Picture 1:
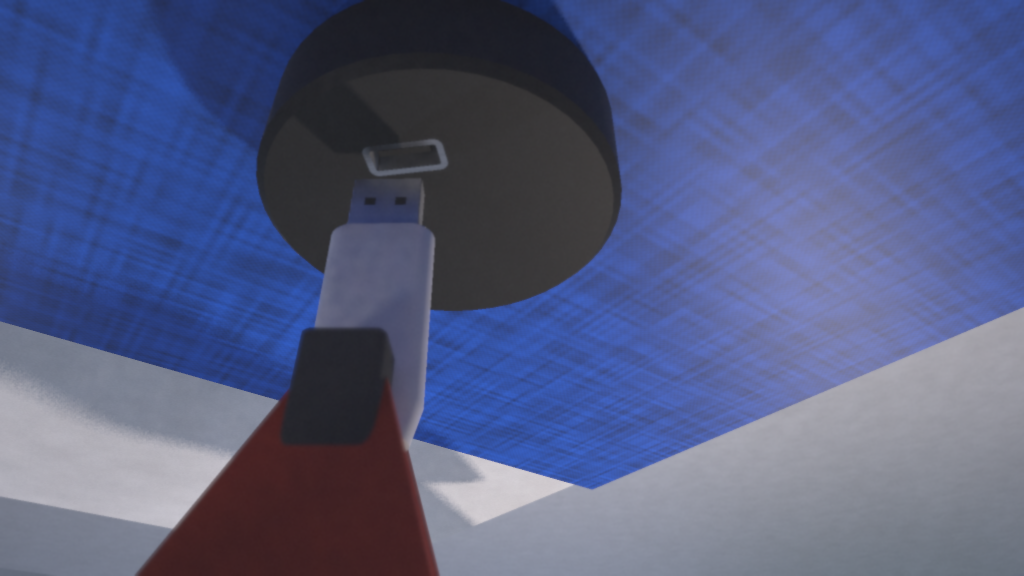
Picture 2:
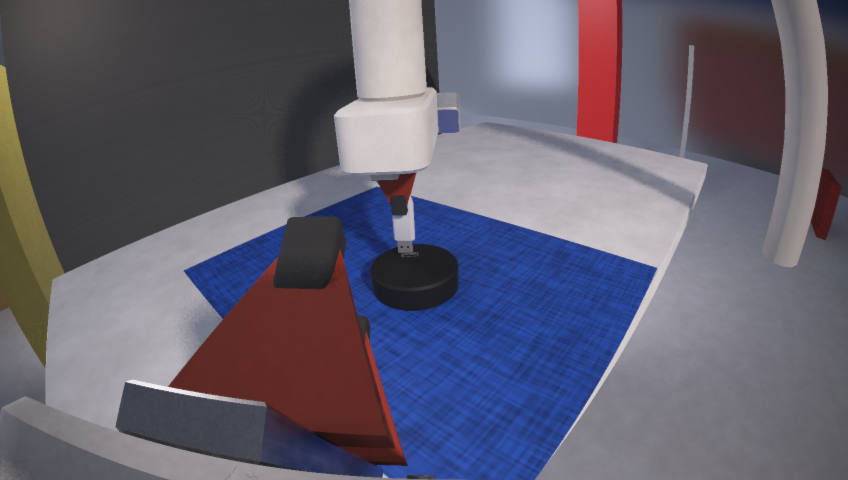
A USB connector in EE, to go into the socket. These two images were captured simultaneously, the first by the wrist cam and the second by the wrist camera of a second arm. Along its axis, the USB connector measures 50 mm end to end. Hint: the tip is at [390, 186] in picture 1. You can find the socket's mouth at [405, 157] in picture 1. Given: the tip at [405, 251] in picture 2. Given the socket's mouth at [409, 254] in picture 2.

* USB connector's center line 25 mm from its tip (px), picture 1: [376, 299]
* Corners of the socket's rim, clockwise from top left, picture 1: [368, 151], [435, 144], [441, 164], [376, 171]
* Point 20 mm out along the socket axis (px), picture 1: [394, 242]
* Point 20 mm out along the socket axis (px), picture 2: [407, 233]
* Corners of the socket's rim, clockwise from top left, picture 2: [402, 253], [416, 252], [417, 255], [402, 256]
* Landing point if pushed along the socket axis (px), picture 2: [406, 256]
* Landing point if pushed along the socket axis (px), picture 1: [392, 169]

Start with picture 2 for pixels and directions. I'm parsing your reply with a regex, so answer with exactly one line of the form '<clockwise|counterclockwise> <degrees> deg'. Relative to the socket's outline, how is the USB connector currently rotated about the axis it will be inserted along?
clockwise 8 deg

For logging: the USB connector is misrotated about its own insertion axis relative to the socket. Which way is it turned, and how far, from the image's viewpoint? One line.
clockwise 8 degrees

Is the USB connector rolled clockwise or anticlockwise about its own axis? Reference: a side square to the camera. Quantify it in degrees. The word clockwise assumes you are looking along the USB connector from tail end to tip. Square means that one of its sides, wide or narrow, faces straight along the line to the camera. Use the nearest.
Can't tell exactly from this view: probably between 32° clockwise and 1° anticlockwise. I'd look again from closer, or from another side.

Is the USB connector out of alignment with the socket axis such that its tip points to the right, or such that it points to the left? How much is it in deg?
Left, 1°

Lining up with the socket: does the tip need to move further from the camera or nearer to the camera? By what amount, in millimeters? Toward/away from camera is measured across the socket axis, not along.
Further, 2 mm

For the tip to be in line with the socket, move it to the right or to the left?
Right

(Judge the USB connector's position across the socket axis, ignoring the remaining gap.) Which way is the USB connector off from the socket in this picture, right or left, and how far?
Left, 3 mm
